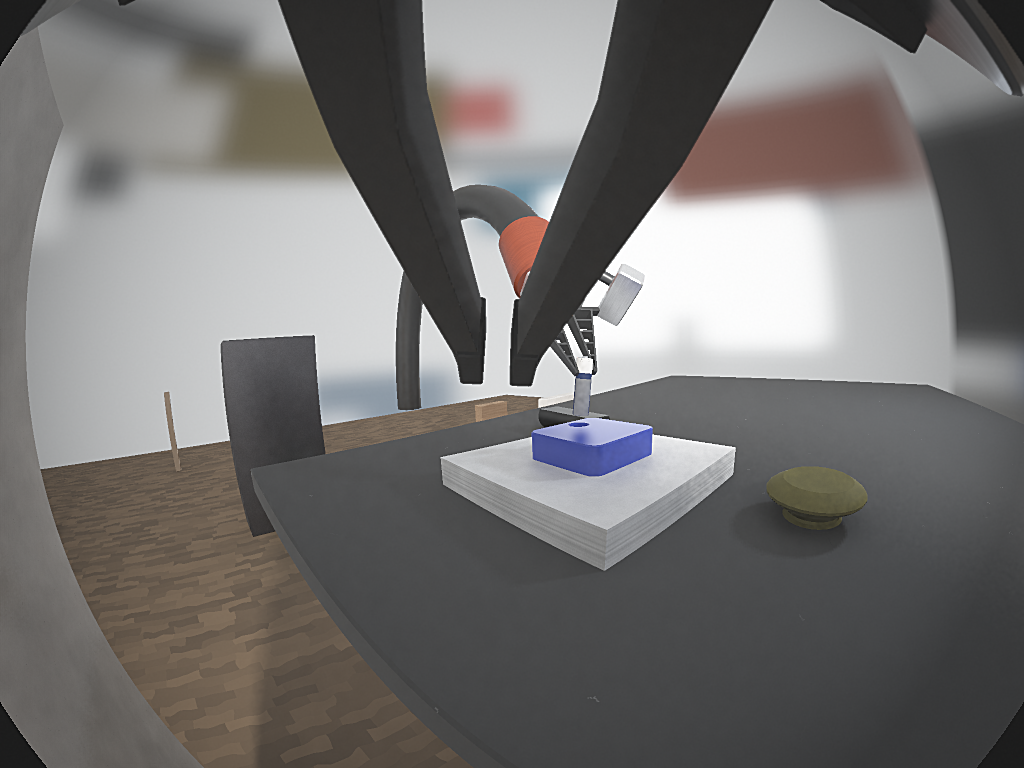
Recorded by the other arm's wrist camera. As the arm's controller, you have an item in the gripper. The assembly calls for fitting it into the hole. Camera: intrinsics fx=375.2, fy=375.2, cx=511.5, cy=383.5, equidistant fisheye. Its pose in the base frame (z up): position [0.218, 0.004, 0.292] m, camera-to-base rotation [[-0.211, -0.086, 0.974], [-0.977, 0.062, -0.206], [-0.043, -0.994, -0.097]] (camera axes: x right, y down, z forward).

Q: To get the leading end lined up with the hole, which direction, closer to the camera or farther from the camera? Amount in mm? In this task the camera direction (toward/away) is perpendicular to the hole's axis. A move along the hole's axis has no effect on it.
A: Unclear from this view: probably between 15.0 mm closer and 2.0 mm farther. I'd look again from closer, or from another side.
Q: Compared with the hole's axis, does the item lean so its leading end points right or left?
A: left
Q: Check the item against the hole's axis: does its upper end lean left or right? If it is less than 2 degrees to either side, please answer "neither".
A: right
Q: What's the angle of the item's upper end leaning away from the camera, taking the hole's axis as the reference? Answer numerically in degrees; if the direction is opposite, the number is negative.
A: 1
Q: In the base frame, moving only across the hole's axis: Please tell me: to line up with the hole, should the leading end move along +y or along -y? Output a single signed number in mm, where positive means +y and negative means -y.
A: 3.0
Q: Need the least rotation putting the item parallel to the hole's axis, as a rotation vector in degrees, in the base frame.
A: [-6, 1, 0]
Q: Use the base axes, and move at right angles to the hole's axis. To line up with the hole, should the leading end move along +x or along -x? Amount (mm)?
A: -x, 2.6 mm
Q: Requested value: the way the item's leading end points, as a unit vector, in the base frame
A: [0.02, 0.10, -0.99]
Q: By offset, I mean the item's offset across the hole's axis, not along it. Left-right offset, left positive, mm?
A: -1.8 mm
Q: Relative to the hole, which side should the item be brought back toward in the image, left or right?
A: Left
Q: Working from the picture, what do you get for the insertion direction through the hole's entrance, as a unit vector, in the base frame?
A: [0.00, 0.00, -1.00]
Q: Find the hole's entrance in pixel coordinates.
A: (578, 424)
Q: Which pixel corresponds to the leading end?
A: (580, 414)
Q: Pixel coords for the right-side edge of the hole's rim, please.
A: (587, 424)
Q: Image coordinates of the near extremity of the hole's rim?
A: (578, 426)
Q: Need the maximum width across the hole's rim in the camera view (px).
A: 18 px
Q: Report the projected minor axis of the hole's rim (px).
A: 4 px
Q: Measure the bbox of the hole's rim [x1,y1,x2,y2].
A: [569, 422, 587, 426]
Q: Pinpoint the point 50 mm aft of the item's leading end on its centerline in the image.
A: (584, 358)
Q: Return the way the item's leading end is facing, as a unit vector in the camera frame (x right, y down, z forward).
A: [-0.06, 0.99, 0.09]
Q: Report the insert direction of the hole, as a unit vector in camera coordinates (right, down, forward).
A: [0.04, 0.99, 0.10]
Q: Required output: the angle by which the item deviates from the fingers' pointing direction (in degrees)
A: 41 degrees
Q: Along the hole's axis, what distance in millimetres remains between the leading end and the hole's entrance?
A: 8.0 mm
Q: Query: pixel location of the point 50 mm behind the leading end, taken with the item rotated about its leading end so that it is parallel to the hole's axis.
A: (579, 357)
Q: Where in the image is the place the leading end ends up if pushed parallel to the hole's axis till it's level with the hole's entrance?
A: (580, 423)
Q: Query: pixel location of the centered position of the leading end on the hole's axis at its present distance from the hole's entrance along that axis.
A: (578, 415)
